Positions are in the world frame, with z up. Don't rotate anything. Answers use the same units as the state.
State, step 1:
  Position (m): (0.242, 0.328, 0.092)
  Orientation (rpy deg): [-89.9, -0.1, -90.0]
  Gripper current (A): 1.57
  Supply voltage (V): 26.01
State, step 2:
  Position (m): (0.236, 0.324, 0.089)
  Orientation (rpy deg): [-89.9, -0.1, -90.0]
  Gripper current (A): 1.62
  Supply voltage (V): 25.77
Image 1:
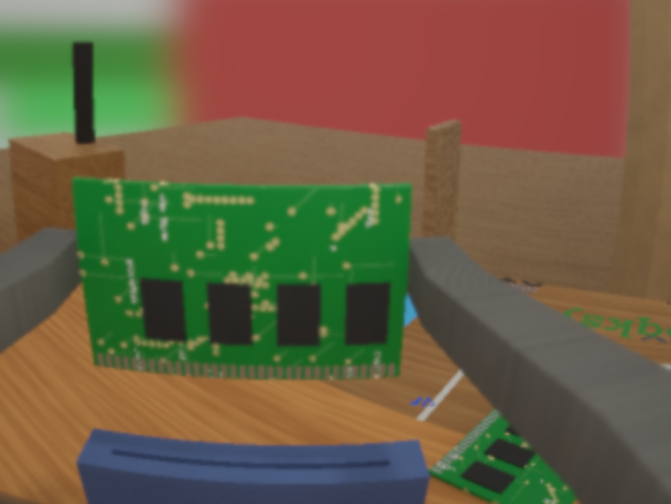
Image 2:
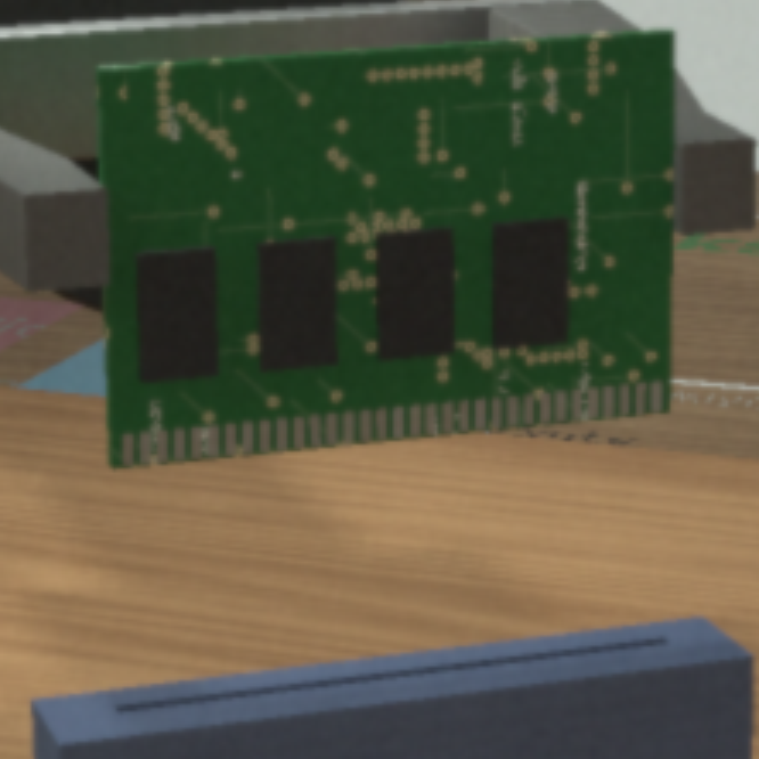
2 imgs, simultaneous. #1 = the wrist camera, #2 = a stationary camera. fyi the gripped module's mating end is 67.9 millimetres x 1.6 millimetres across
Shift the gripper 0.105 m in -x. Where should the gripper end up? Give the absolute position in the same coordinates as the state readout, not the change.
(0.131, 0.324, 0.089)

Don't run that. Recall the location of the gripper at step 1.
(0.242, 0.328, 0.092)

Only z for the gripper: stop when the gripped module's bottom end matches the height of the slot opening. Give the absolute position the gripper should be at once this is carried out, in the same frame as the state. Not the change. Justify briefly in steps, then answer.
Now at (0.236, 0.324, 0.089)
Move by (0.000, 0.000, -0.029)
x: 0.236 + 0.000 = 0.236
y: 0.324 + 0.000 = 0.324
z: 0.089 - 0.029 = 0.060
Answer: (0.236, 0.324, 0.060)
